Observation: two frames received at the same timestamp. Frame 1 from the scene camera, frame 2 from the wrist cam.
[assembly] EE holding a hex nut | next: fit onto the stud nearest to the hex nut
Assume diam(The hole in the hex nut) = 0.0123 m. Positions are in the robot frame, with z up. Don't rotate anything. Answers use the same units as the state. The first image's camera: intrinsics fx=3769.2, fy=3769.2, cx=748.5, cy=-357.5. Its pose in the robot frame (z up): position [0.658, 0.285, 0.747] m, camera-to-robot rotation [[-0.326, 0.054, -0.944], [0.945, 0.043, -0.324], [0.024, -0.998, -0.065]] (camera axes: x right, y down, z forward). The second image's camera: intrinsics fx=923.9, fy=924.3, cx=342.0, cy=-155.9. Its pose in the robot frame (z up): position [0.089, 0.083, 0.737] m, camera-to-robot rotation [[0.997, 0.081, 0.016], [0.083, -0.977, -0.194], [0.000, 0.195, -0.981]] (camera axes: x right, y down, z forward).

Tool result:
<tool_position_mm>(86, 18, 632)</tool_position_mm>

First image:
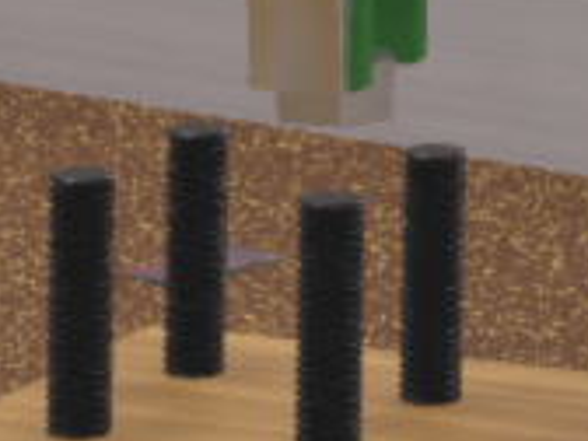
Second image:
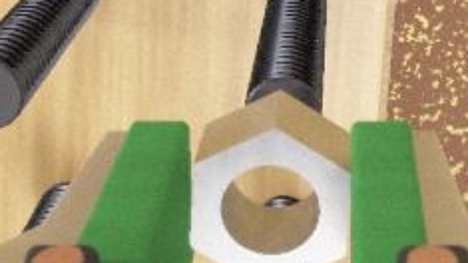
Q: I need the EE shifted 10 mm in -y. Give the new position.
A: (86, 8, 632)
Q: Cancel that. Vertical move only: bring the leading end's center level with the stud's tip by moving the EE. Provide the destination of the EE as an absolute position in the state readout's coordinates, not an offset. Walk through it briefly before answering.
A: Now at (86, 18, 632)
Move by (0, 0, -14)
x: 86 + 0 = 86
y: 18 + 0 = 18
z: 632 - 14 = 618
Answer: (86, 18, 618)
